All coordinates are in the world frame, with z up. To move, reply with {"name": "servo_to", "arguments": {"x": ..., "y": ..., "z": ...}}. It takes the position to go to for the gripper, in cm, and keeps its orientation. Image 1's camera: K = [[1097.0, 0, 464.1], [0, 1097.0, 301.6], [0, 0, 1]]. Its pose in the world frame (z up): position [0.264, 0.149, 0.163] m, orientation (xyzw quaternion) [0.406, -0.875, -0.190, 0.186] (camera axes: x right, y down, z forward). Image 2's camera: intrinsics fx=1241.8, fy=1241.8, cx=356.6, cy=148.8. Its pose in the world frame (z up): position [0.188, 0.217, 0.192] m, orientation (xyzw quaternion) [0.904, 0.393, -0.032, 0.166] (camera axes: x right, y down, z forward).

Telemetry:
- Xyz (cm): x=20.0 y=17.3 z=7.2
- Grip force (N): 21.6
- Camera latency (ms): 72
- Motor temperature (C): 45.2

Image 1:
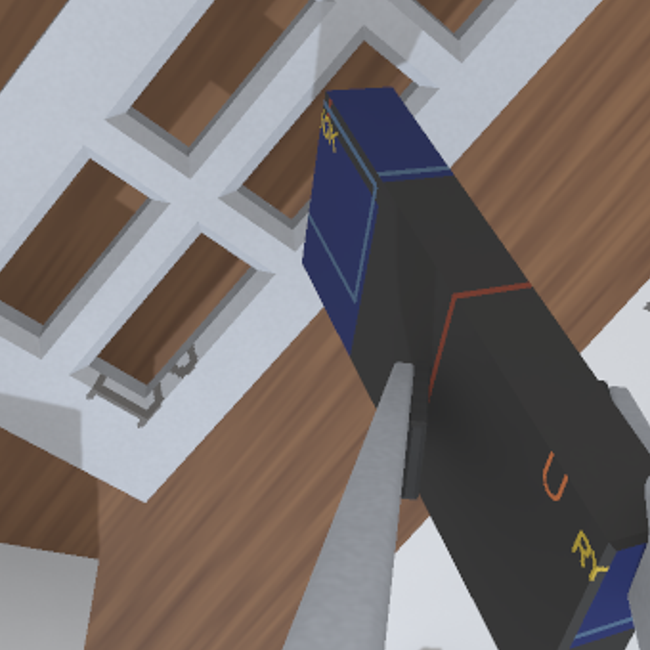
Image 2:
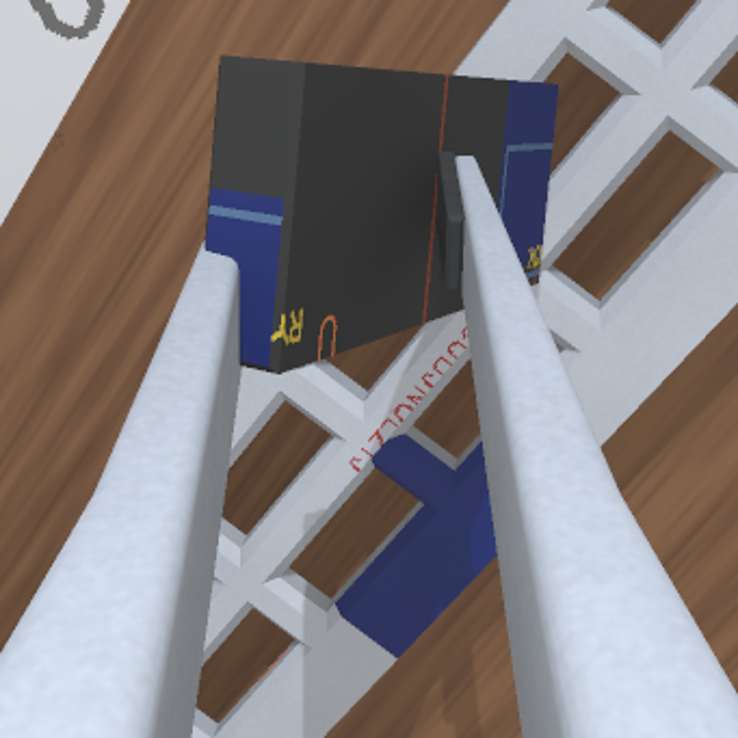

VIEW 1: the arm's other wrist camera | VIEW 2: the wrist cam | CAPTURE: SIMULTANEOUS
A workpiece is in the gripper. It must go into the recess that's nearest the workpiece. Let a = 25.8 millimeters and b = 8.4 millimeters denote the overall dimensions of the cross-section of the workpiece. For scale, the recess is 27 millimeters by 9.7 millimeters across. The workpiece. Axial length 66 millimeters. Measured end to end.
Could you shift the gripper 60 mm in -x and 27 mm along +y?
{"name": "servo_to", "arguments": {"x": 14.0, "y": 20.0, "z": 7.2}}
